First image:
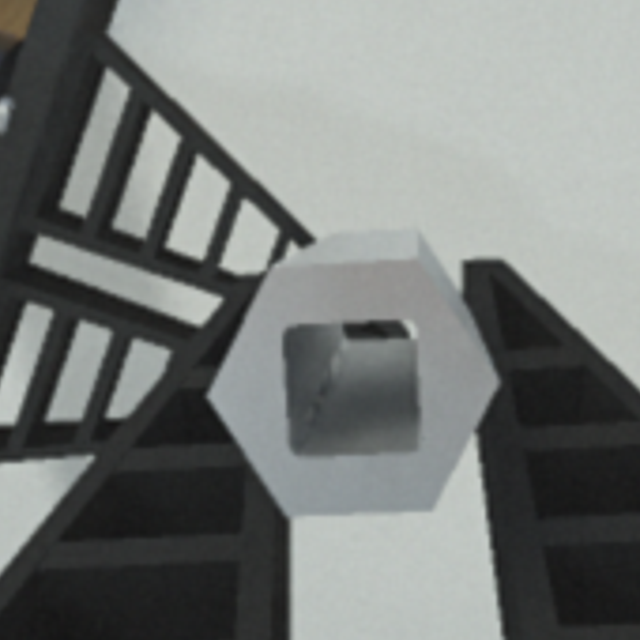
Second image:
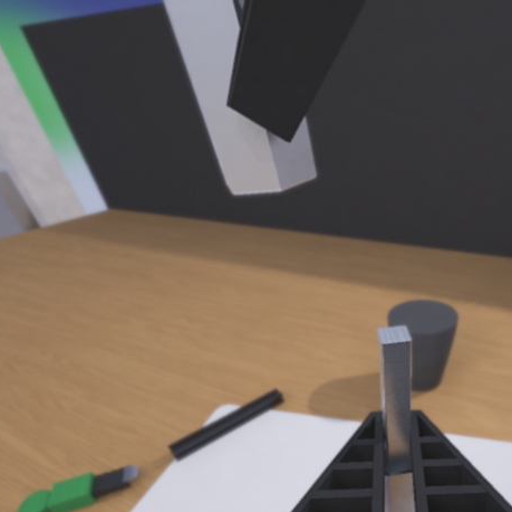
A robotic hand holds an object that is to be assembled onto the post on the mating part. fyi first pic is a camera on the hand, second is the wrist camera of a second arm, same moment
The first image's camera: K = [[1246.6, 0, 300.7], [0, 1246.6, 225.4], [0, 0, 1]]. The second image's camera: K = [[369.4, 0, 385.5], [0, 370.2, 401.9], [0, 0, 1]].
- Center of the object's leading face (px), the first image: (379, 301)
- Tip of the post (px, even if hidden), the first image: (344, 419)
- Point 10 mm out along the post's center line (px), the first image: (341, 442)
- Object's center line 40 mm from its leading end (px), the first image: (359, 366)
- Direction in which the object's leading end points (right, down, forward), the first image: [0.09, -0.03, 1.00]
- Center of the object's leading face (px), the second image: (271, 181)
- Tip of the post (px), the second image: (394, 334)
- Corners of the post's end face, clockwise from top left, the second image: (376, 328), (405, 325), (412, 340), (381, 344)
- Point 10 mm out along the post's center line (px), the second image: (392, 289)
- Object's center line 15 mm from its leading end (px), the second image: (235, 47)
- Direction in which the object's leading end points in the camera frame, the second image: [0.09, 0.72, 0.69]
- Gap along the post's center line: 29 mm
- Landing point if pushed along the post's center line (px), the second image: (305, 343)
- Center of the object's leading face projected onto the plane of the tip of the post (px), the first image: (380, 261)

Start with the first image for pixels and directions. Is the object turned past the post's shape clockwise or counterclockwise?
counterclockwise

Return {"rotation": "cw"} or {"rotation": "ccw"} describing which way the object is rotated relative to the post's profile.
{"rotation": "ccw"}

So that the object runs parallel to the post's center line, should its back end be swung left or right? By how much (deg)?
Right, 1°

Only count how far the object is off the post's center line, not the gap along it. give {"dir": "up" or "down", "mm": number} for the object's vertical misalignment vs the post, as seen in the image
{"dir": "up", "mm": 18}

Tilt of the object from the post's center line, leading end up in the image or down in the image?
Down

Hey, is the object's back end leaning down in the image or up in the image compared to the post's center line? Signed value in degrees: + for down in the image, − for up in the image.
-4

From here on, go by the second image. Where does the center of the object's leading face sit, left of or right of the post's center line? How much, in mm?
Left, 18 mm

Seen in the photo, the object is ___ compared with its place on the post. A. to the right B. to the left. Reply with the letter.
B
